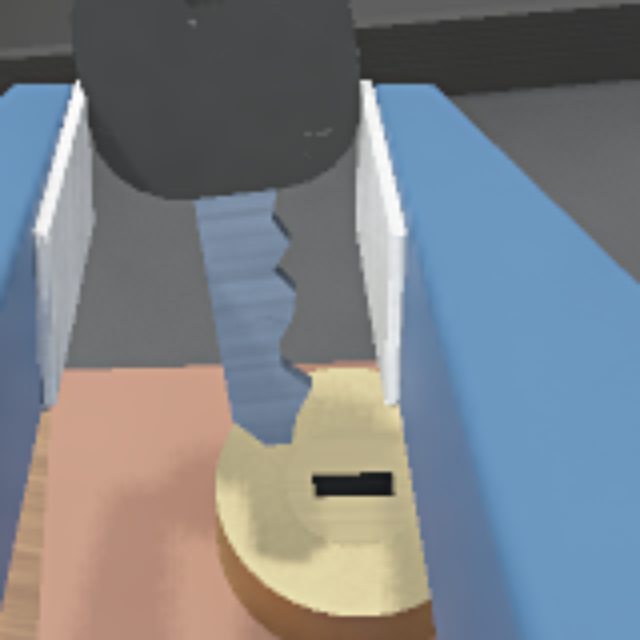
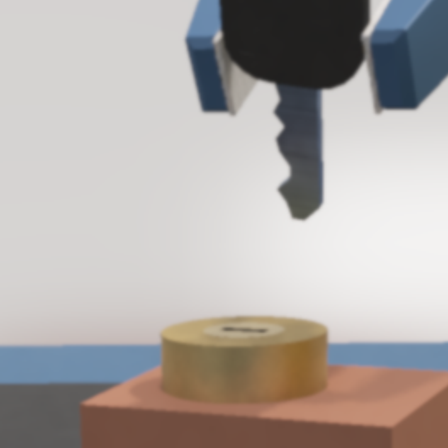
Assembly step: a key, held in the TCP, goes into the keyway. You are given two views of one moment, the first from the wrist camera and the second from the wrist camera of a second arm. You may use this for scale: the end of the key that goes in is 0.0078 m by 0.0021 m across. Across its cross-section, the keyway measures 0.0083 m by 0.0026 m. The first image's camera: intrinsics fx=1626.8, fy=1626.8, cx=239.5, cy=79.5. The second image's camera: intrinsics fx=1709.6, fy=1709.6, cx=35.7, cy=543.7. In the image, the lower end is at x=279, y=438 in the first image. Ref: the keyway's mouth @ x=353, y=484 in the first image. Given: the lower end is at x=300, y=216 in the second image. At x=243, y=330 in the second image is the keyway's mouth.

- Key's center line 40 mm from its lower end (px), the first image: x=212, y=27
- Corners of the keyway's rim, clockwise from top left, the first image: x=312, y=474, x=392, y=472, x=395, y=495, x=313, y=497
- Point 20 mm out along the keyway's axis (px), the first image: x=364, y=377
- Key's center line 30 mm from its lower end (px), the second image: x=295, y=55
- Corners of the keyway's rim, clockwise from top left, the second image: x=218, y=330, x=224, y=327, x=269, y=329, x=263, y=332
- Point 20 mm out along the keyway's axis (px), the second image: x=242, y=211
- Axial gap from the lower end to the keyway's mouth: 18.5 mm
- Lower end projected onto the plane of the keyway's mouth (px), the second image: x=300, y=326
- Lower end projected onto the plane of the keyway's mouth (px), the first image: x=276, y=535

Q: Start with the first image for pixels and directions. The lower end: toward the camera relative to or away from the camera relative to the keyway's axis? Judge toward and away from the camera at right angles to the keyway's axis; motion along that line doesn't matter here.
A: Toward

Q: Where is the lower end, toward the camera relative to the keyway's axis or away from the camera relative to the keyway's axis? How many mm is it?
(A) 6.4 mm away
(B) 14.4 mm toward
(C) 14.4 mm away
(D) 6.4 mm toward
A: D

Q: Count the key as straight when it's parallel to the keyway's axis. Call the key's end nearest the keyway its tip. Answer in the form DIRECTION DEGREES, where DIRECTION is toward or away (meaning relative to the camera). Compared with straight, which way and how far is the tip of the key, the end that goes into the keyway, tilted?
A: toward 26

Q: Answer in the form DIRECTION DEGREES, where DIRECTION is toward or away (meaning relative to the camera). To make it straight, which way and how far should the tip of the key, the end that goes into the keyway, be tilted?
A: away 26

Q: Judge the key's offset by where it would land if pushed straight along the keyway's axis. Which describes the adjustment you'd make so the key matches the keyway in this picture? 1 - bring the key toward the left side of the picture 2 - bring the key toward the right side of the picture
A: 2

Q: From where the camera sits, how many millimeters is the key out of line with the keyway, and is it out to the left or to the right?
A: 7.5 mm, to the left

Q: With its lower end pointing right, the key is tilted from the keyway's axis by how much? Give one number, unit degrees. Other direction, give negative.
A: +11

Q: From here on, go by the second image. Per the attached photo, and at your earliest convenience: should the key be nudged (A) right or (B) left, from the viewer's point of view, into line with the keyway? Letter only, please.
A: B
